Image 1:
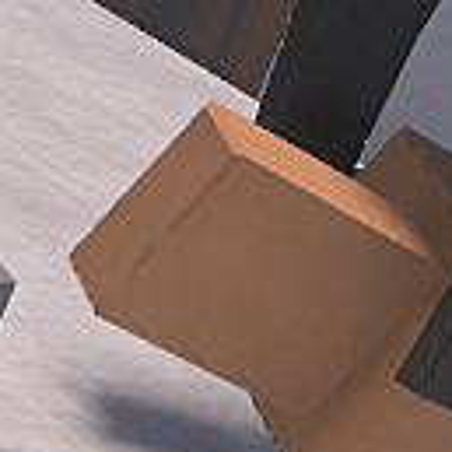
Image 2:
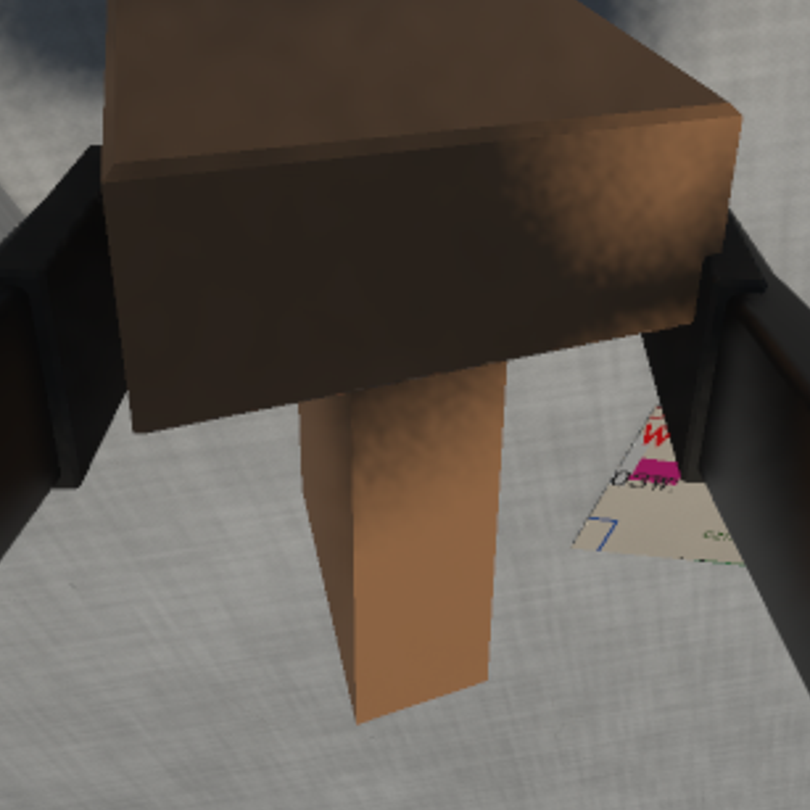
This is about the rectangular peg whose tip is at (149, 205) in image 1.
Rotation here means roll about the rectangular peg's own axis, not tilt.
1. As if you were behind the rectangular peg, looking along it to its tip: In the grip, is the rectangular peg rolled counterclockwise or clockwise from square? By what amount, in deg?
counterclockwise, 18°
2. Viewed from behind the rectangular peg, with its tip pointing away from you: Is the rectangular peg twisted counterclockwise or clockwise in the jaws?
counterclockwise
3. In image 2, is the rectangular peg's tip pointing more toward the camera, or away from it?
away
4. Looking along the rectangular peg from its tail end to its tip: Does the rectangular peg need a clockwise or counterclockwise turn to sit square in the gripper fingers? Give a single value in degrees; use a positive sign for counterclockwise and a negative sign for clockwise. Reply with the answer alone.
-18
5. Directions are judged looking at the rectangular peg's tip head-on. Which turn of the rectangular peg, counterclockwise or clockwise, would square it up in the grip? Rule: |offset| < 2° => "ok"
counterclockwise
